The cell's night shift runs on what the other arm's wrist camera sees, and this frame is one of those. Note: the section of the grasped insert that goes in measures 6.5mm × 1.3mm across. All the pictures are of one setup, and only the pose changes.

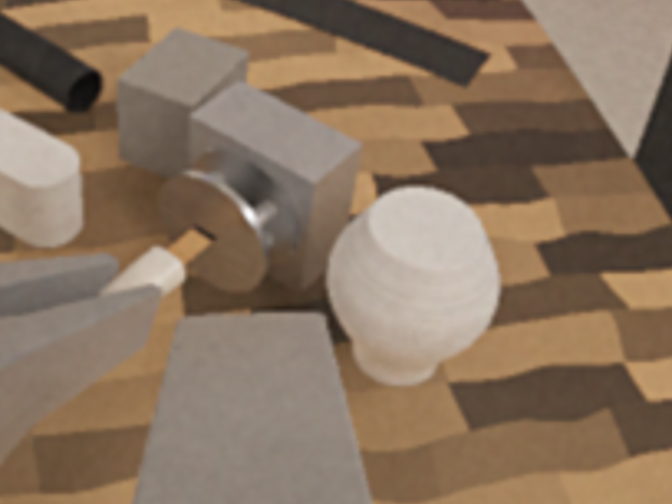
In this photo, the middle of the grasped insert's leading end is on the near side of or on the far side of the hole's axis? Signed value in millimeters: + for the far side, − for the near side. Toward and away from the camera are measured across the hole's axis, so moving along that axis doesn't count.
0

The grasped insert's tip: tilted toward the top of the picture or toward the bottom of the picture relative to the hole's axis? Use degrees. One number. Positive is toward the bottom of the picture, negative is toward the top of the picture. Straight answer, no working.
0

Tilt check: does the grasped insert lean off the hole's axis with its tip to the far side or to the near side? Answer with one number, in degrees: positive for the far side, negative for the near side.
0

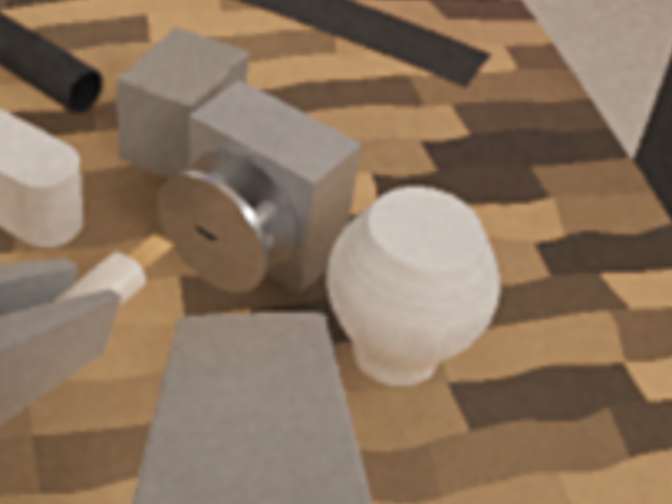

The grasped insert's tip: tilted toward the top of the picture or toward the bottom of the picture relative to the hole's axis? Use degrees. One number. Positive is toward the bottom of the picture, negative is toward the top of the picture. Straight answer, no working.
0

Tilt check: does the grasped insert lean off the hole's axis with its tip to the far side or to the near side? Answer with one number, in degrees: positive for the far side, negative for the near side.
0

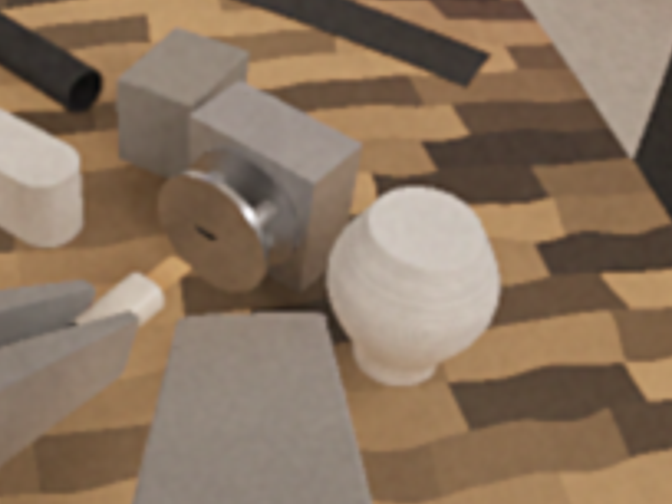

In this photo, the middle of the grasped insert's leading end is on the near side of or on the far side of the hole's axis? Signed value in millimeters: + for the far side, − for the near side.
-1

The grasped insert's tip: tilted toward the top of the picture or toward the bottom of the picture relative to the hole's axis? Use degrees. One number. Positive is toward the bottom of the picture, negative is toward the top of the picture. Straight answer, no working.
1

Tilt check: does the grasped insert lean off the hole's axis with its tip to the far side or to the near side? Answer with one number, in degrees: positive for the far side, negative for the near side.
1

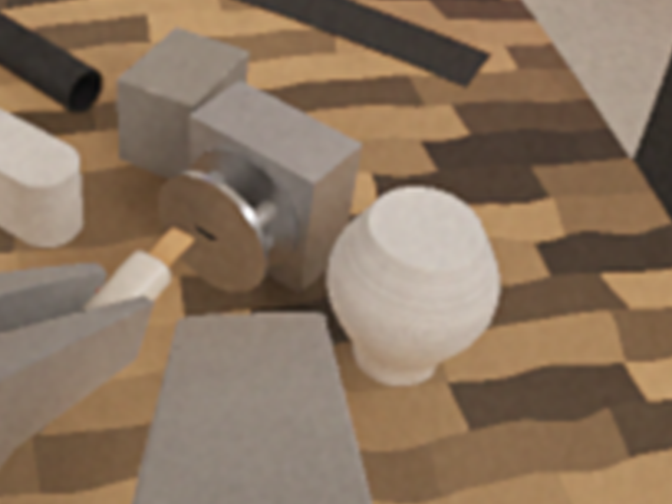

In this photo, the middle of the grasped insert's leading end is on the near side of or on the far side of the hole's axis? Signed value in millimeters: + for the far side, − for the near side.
-5

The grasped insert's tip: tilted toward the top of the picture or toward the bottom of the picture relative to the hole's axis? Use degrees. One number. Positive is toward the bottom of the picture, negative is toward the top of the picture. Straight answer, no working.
-6

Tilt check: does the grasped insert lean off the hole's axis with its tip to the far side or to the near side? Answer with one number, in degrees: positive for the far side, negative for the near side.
-2

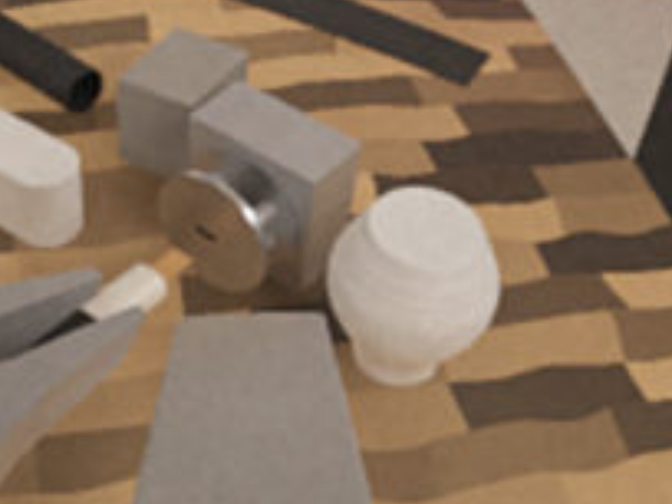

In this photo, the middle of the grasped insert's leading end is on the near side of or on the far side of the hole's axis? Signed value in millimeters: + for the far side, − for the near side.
6

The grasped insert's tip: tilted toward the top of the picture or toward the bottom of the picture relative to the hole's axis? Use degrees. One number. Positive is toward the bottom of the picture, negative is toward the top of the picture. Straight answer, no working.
2

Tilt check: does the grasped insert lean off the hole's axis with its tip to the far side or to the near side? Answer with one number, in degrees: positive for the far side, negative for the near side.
3

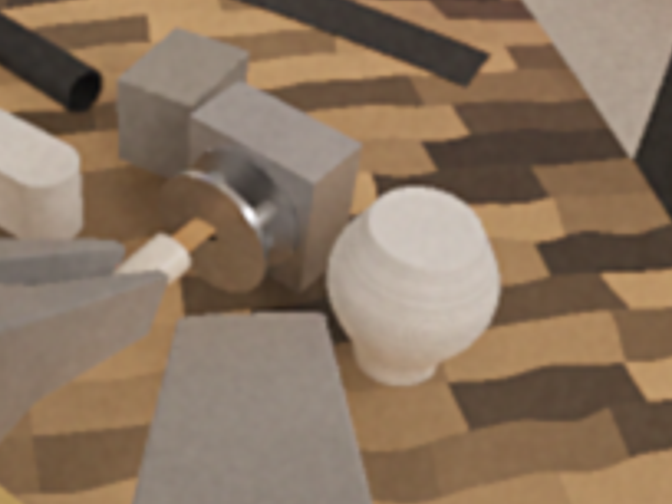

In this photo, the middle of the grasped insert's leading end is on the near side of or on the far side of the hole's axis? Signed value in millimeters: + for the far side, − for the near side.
-3

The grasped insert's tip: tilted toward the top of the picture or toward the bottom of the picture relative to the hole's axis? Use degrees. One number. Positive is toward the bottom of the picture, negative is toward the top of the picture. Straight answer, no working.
0

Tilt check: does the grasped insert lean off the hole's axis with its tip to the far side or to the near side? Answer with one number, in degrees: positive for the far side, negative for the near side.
0

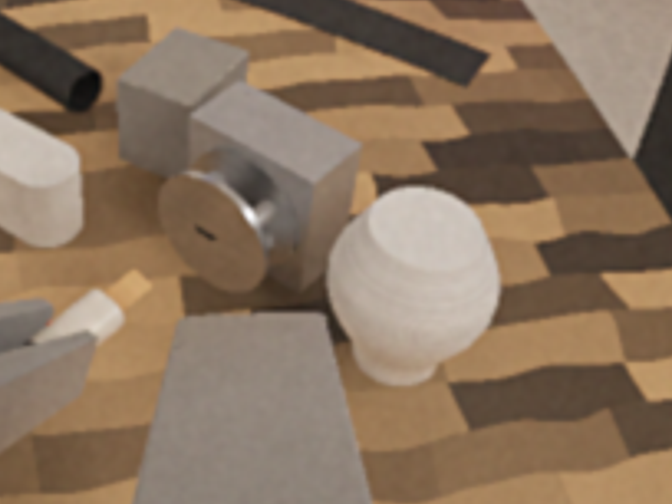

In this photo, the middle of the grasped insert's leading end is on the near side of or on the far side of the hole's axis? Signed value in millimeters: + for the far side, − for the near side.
-2

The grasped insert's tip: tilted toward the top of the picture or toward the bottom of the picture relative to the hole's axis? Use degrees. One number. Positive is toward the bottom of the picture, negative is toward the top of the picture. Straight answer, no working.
0

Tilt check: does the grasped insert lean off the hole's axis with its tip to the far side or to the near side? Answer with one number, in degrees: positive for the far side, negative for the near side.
0

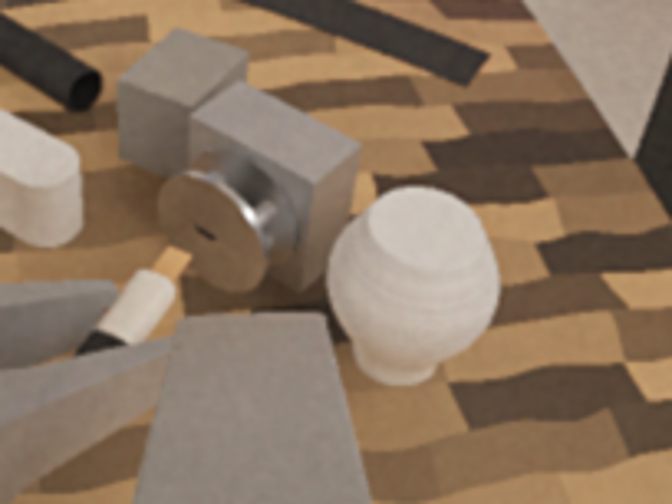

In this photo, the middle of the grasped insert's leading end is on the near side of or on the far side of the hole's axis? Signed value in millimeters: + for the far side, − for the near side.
-3

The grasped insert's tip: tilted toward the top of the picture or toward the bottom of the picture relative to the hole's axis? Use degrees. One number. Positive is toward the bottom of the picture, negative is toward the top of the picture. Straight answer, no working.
-11

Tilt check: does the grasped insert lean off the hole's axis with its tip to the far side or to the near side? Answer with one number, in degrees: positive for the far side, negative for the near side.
8
